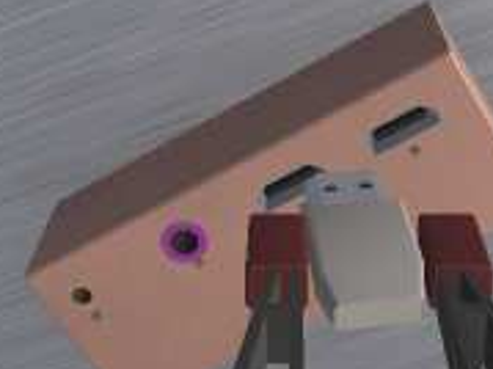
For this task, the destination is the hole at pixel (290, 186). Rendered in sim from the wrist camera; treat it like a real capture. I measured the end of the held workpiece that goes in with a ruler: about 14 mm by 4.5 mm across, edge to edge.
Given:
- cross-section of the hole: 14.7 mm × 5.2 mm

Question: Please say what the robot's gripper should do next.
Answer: Swing the held workpiece's back end 7° left and 13° toward the camera, pivoting on its leading end. Twist it 31° counterclockwise, as seen from its back end. Shift the held workpiece 9.9 mm left and 8.9 mm away from the camera. Then push it straight in.

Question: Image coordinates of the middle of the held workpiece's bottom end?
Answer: [342, 179]

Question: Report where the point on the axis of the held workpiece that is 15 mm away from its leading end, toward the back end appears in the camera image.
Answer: [360, 243]

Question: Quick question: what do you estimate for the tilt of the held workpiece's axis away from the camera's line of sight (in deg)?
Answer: 45

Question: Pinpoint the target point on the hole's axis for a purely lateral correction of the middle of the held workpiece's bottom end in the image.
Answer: [290, 225]

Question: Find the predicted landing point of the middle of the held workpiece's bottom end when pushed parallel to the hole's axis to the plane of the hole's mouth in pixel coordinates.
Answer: [338, 143]
